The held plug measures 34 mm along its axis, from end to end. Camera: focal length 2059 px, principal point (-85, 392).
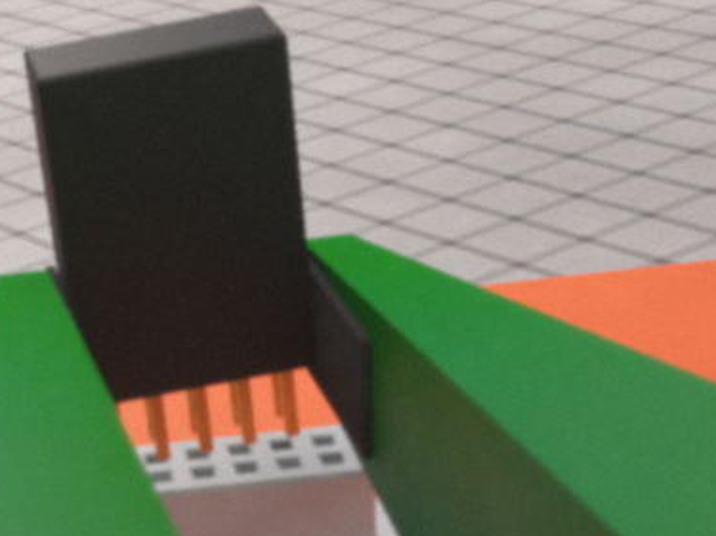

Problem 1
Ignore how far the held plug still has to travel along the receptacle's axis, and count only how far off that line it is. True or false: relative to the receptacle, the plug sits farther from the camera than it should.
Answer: False
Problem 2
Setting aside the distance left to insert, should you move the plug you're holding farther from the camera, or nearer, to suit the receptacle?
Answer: Farther
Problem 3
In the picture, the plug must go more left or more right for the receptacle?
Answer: More right
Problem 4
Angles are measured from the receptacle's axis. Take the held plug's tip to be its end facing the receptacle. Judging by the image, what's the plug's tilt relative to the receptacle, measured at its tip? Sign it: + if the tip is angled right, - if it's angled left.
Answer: 3°
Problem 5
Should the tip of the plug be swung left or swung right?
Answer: It should be swung left.
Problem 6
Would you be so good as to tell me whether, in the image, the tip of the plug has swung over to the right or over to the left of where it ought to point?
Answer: It has swung 3° over to the right.
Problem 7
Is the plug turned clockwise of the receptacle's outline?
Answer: No.
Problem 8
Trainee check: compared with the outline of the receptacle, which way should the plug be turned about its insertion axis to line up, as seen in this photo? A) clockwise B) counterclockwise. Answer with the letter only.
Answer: A
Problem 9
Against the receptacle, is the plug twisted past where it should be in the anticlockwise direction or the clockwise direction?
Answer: anticlockwise
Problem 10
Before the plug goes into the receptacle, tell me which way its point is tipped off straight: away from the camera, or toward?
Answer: Away
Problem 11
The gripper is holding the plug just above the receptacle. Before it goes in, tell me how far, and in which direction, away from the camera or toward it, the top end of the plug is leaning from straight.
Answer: 3 degrees, toward the camera
